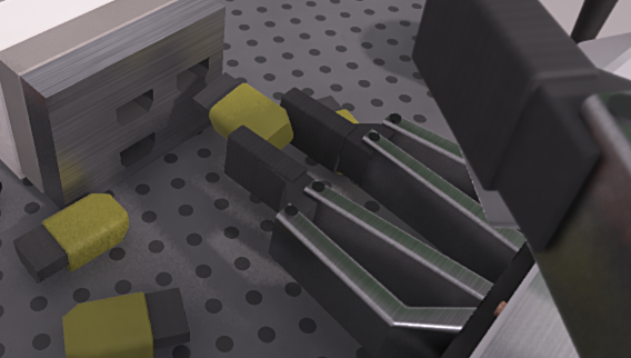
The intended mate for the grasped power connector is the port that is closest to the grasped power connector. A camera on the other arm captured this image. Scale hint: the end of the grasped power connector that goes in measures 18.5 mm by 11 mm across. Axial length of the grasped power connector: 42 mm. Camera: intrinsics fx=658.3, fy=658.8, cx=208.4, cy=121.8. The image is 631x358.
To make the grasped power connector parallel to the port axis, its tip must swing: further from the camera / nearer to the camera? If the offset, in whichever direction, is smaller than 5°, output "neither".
Nearer
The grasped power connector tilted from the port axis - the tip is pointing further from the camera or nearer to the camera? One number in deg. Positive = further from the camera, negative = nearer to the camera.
10
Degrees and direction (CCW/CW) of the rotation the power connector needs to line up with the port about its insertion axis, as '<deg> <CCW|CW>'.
17 CW
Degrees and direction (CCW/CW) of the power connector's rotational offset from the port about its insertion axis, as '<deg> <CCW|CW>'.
17 CCW
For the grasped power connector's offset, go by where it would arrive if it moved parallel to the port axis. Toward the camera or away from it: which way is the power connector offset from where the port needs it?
Away
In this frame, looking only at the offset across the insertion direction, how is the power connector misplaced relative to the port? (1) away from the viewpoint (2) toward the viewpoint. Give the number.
1
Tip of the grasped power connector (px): [212, 93]
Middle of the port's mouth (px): [192, 76]
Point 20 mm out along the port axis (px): [225, 98]
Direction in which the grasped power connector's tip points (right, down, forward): [-0.59, -0.47, 0.66]
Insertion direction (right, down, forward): [-0.69, -0.50, 0.52]
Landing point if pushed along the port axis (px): [192, 80]
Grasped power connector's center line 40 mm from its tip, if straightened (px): [282, 141]
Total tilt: 10°
